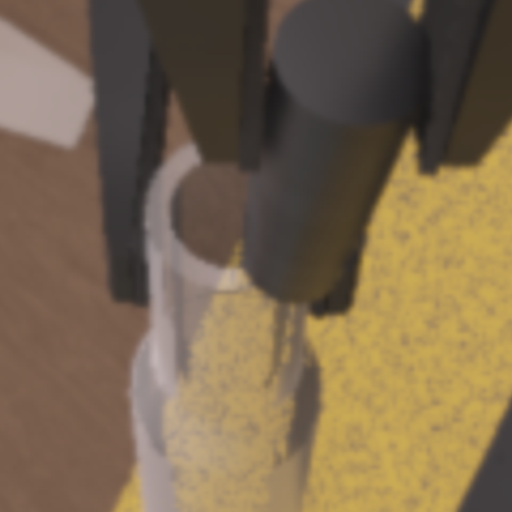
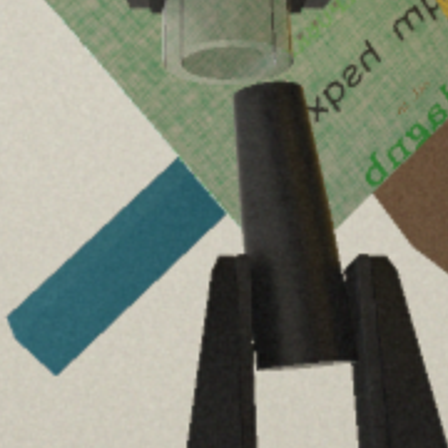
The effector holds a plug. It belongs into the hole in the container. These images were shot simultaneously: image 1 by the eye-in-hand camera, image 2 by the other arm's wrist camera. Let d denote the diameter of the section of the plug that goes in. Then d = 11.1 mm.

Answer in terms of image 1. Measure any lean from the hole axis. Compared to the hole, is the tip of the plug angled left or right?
Left.
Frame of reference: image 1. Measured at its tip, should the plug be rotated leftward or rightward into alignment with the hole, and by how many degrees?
Rightward, 5°
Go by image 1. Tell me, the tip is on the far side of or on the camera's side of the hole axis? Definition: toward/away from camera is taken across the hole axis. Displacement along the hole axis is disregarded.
camera's side
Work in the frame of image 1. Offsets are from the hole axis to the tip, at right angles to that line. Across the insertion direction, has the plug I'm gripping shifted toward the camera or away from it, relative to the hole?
It has shifted toward the camera.
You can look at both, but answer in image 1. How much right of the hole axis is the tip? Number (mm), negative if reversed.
5.5
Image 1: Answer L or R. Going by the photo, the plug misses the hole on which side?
R
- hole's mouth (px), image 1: (233, 210)
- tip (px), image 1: (291, 256)
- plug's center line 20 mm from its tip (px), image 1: (326, 144)
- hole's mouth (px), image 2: (228, 63)
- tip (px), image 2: (267, 93)
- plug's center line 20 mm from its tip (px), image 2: (290, 250)
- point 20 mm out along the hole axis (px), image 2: (233, 225)
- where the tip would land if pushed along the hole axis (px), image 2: (266, 77)
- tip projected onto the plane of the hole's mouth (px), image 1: (290, 267)
